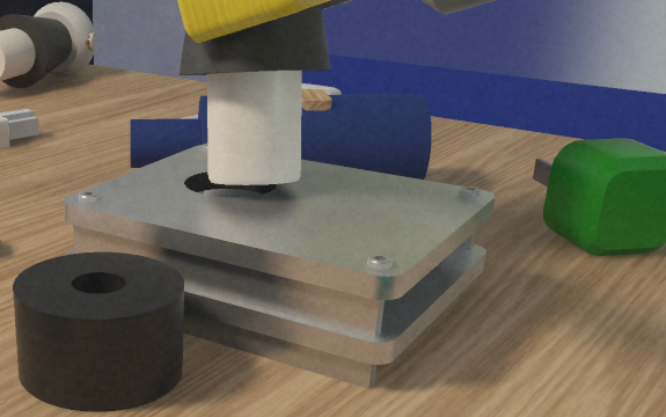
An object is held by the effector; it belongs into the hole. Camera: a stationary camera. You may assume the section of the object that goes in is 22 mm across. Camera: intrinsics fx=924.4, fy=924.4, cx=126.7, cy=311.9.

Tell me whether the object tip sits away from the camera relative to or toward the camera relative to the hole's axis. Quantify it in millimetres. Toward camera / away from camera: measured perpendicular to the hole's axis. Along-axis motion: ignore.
4.5 mm toward
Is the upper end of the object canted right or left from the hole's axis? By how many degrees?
3° left
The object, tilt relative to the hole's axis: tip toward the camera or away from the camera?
Toward
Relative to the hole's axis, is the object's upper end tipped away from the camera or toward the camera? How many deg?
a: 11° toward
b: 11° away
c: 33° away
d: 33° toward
b
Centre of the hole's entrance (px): (230,183)
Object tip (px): (254,180)
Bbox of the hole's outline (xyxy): [184, 170, 275, 197]
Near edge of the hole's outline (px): (228,197)
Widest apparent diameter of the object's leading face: 87 px
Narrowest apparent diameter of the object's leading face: 8 px
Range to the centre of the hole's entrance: 23.1 cm
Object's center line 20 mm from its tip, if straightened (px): (258,96)
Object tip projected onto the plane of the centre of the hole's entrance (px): (253,189)
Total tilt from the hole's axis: 12°
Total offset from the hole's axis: 7.4 mm
